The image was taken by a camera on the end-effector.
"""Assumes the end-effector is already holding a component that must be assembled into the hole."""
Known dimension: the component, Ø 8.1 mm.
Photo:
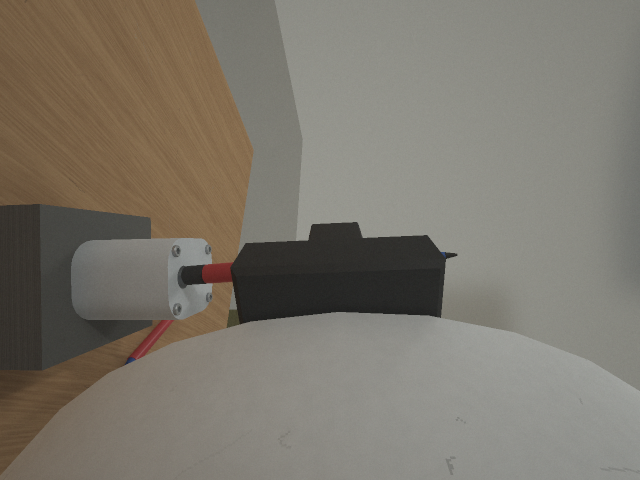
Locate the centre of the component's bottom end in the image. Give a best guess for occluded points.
[185, 275]
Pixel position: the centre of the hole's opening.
[183, 277]
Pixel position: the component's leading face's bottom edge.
[185, 282]
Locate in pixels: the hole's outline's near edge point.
[177, 277]
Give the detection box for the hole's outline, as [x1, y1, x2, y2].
[177, 265, 189, 288]
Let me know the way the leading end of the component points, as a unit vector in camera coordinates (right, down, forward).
[-0.96, 0.09, 0.27]
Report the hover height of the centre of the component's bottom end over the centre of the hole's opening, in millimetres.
2.0 mm
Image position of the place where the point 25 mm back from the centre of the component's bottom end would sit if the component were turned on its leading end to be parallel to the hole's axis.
[242, 274]
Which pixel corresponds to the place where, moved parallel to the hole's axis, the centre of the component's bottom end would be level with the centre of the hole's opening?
[181, 275]
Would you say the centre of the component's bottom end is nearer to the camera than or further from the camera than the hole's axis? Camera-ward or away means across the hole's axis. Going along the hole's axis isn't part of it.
nearer
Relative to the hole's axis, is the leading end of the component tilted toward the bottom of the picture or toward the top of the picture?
down
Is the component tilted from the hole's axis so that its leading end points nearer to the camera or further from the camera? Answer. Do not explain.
further
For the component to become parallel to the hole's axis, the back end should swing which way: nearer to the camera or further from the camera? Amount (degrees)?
further, 11°
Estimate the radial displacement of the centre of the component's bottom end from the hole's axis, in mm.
1.9 mm
